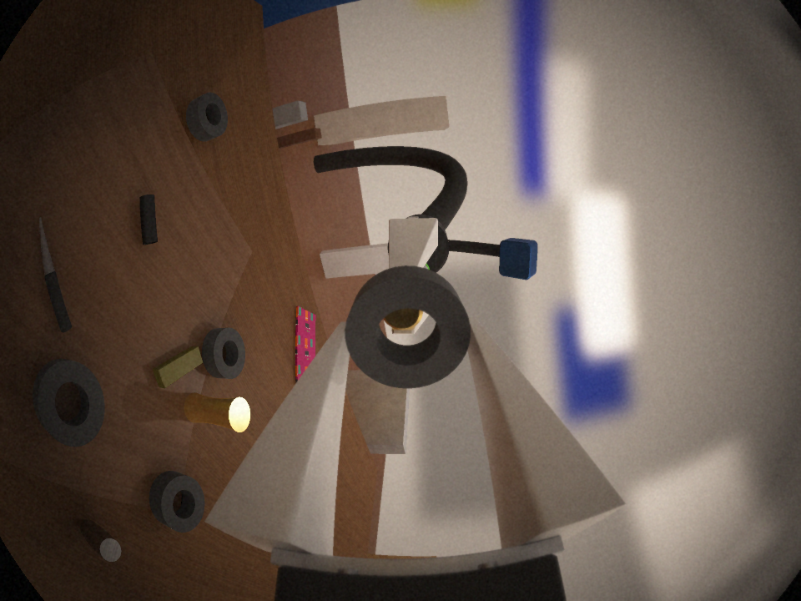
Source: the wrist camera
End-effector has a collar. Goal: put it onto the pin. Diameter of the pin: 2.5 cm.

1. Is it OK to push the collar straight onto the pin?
No. Tilt the collar's back end 6° left, pivoting on its leading end. Shift the collar 4.4 mm left. Then push it straight on.
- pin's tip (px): (401, 312)
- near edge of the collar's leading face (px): (420, 266)
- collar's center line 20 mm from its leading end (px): (408, 337)
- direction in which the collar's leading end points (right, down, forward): [-0.03, -0.36, 0.93]
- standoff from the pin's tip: 11.7 mm
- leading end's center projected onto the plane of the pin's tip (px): (409, 311)
